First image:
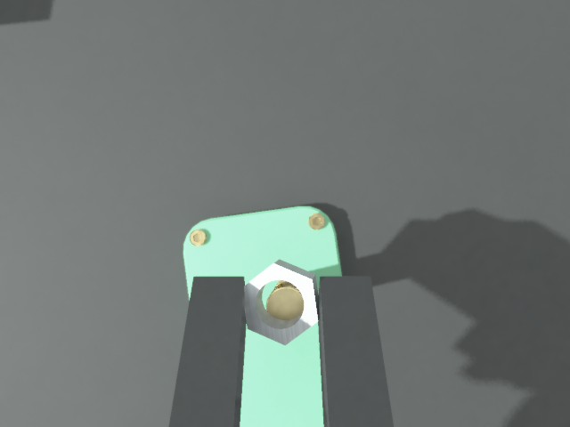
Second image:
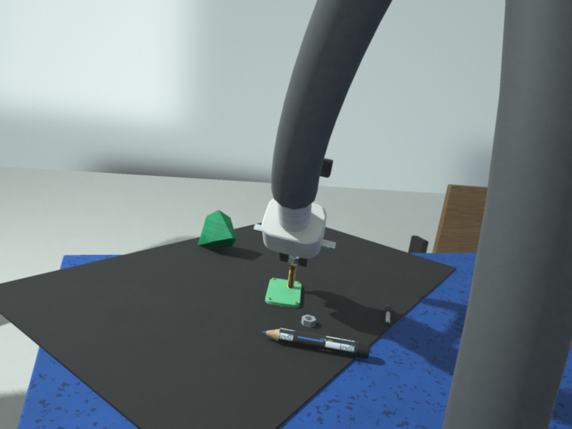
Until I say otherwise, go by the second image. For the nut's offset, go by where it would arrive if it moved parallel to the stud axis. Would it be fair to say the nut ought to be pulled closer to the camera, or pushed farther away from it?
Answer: pulled
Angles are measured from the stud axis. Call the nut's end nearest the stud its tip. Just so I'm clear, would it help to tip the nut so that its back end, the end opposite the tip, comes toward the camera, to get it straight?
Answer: No
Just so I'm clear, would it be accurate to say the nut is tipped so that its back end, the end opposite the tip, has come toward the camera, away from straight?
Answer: Yes
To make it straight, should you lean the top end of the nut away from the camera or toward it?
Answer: away
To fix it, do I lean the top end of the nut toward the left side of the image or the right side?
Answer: Right side
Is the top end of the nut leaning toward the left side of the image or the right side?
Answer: Left side
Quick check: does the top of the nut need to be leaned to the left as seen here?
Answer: No.
